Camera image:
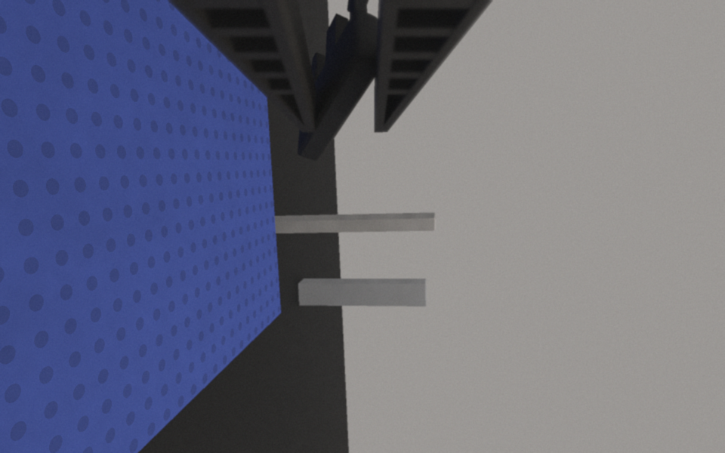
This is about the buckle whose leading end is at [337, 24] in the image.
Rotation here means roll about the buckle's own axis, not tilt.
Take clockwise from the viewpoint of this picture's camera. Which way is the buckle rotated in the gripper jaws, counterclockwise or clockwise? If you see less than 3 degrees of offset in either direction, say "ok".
clockwise
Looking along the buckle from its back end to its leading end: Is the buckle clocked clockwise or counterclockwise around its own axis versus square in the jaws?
clockwise
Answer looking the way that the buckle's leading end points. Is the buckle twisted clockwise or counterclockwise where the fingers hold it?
clockwise
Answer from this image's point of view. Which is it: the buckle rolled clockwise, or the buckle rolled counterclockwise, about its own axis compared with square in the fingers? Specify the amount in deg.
clockwise, 28 degrees
